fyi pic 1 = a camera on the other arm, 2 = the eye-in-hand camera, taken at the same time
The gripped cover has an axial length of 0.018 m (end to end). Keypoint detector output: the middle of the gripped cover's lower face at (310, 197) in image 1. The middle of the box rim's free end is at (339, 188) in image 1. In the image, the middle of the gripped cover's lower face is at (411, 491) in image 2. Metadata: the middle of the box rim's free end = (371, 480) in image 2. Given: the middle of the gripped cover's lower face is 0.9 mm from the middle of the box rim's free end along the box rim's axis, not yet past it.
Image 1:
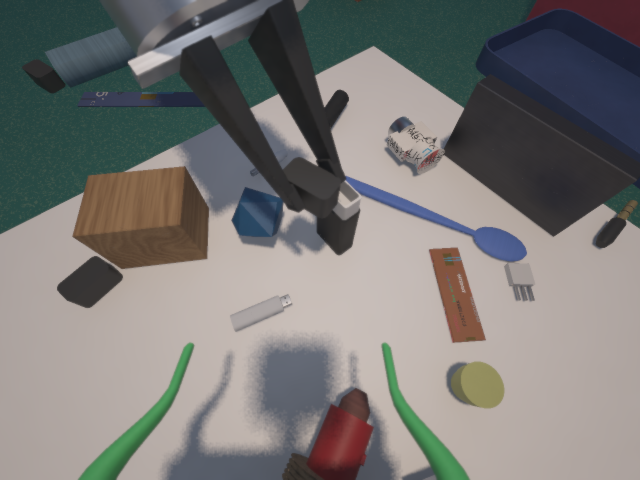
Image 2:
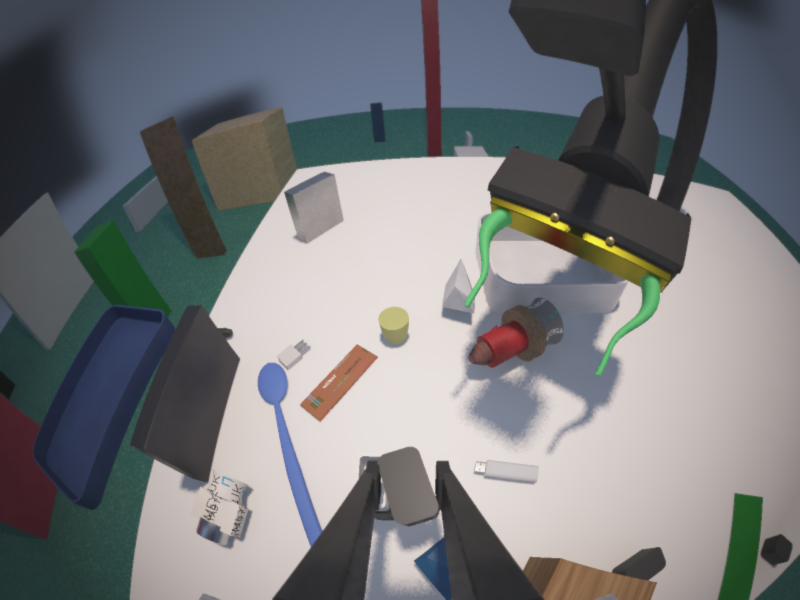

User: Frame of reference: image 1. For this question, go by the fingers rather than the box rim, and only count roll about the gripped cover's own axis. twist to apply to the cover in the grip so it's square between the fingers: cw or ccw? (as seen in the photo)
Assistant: cw

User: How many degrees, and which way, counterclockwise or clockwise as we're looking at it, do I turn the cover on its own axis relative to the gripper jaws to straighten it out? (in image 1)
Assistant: 17 degrees clockwise

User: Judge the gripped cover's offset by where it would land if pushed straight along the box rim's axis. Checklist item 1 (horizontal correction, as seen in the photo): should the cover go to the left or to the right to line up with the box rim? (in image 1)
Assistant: Right

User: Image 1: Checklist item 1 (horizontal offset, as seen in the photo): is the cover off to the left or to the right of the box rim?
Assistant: Left

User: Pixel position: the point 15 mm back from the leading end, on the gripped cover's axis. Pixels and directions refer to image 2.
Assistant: (407, 485)

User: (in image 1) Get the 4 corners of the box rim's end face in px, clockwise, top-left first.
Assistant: (317, 180), (334, 169), (362, 197), (345, 209)

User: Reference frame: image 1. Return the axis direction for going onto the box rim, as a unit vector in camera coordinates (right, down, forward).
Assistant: [-0.01, 0.46, 0.89]

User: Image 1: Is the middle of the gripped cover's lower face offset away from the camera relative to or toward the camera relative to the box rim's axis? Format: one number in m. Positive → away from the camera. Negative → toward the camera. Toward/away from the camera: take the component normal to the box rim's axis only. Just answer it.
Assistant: -0.0084

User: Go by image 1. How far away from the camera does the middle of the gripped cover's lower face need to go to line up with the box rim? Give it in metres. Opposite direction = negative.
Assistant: 0.0084

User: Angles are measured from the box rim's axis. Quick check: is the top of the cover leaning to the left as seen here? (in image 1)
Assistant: No.

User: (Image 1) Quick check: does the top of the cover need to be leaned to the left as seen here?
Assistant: Yes.

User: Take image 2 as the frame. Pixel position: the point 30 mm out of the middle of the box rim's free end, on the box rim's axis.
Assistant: (358, 465)

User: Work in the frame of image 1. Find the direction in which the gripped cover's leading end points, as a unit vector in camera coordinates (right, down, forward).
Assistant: [-0.05, 0.49, 0.87]

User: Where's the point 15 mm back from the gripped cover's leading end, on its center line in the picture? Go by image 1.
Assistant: (310, 181)

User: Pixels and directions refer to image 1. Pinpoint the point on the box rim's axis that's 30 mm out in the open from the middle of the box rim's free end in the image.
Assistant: (343, 154)

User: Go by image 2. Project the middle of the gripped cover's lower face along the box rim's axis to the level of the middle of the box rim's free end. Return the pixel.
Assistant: (411, 491)

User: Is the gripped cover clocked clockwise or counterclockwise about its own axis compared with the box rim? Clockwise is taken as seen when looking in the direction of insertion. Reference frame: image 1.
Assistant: counterclockwise

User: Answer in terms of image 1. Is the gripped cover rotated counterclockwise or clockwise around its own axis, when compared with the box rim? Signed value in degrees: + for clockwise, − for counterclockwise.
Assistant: -17

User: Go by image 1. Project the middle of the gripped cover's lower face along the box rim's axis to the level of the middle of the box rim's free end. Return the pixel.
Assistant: (310, 198)
